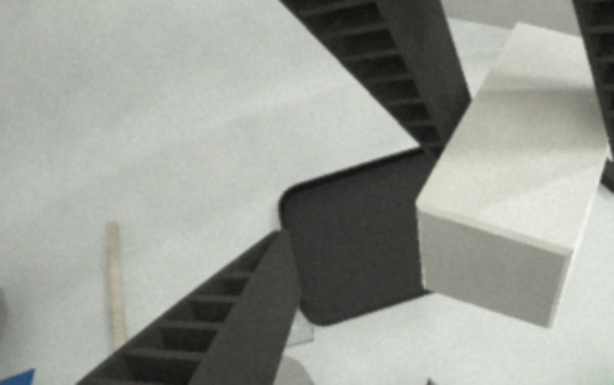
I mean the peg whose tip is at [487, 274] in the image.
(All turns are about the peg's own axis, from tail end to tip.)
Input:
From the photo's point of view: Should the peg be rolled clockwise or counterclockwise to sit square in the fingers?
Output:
Counterclockwise
